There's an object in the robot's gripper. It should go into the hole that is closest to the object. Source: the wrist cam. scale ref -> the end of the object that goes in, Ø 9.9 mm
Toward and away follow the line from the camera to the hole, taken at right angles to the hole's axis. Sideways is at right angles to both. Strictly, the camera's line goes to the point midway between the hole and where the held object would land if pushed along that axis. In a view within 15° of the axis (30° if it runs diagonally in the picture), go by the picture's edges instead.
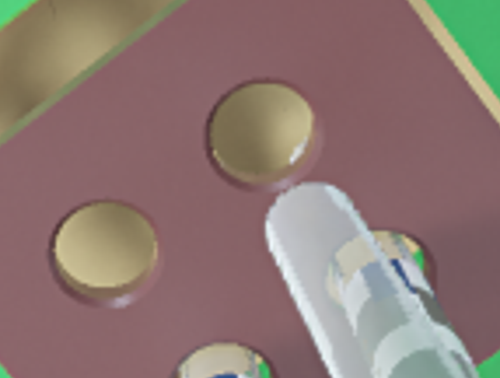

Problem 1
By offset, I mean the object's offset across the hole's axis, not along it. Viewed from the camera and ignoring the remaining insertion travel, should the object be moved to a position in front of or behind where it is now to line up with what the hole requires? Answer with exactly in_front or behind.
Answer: in_front

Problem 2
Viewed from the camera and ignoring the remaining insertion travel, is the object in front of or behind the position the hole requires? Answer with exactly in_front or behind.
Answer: behind

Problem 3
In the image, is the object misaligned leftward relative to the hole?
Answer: No

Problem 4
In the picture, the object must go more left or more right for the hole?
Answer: More left

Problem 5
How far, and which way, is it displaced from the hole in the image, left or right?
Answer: 1.0 mm right

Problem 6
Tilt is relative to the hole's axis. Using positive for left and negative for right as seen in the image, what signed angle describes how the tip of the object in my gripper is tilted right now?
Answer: 3°
